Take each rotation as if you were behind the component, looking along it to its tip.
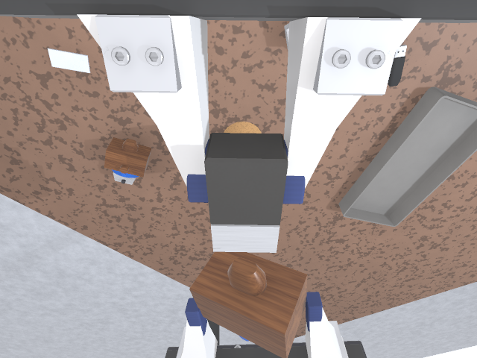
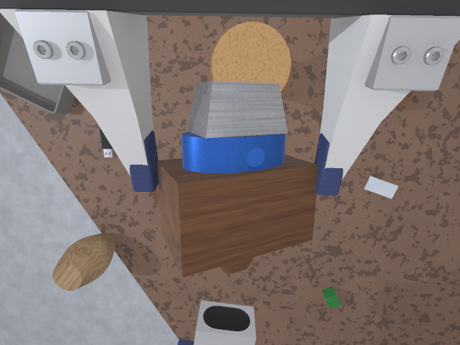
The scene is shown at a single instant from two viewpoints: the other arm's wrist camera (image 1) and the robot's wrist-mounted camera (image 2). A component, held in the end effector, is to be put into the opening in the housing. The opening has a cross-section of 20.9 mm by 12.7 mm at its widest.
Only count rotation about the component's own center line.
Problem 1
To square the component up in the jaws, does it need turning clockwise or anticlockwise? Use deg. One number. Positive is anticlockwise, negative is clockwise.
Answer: -27

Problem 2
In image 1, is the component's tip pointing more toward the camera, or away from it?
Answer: Toward

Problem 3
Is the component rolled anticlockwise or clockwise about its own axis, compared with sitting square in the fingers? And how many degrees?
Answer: Anticlockwise, 27°
